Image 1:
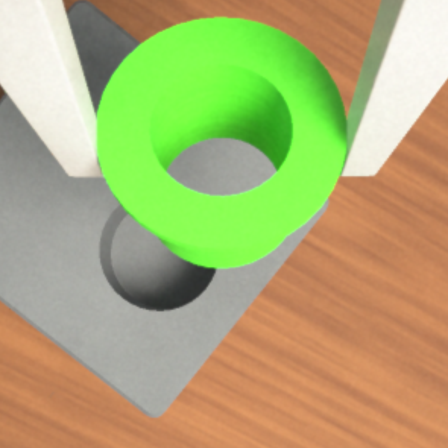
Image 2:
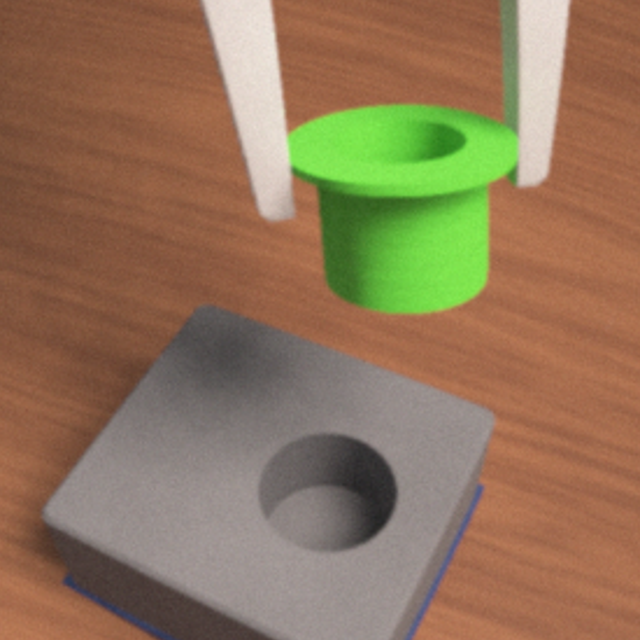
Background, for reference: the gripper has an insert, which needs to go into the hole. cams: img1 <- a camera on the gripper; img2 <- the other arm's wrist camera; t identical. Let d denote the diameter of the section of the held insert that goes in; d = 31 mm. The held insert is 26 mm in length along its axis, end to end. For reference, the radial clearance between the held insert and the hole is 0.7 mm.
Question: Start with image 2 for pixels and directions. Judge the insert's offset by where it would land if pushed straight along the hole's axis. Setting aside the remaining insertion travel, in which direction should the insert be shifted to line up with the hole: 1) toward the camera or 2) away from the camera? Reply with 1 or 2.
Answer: 1

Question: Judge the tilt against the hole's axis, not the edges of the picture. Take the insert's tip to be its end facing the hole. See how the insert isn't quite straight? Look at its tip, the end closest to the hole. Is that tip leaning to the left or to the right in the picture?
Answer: Right

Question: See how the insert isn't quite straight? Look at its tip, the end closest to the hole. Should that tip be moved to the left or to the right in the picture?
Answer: Left

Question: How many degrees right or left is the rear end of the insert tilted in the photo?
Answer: 5.1° left.

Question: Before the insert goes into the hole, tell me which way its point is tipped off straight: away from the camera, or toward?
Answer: Toward

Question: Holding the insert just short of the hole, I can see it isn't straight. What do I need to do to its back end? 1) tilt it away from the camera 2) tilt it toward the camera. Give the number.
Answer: 2

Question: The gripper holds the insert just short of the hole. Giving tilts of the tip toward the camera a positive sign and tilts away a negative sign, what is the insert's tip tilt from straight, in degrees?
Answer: +16.4°

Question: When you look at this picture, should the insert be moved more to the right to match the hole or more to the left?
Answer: left

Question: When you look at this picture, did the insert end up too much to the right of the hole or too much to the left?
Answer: right

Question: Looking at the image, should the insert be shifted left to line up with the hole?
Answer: Yes
